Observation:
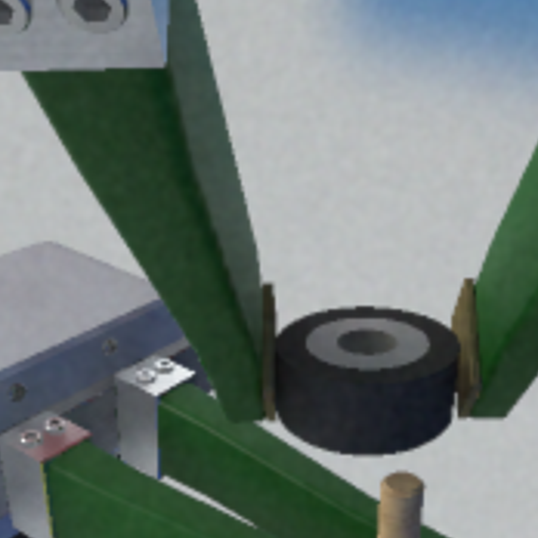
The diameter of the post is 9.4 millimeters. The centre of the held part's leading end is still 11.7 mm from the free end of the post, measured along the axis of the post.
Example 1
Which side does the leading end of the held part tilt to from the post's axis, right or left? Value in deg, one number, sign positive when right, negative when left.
0
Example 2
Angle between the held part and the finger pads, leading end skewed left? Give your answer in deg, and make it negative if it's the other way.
0
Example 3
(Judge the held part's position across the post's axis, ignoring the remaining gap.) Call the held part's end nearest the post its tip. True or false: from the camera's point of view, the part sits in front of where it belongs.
False
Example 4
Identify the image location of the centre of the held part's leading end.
(364, 411)
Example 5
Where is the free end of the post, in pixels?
(402, 481)
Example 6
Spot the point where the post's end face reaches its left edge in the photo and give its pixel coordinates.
(385, 480)
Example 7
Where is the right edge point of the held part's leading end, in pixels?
(452, 415)
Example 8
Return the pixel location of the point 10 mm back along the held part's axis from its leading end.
(366, 369)
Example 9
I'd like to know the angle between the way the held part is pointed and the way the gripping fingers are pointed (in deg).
39
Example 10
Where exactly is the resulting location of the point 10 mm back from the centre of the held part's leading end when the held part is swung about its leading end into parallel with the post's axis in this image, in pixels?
(365, 369)
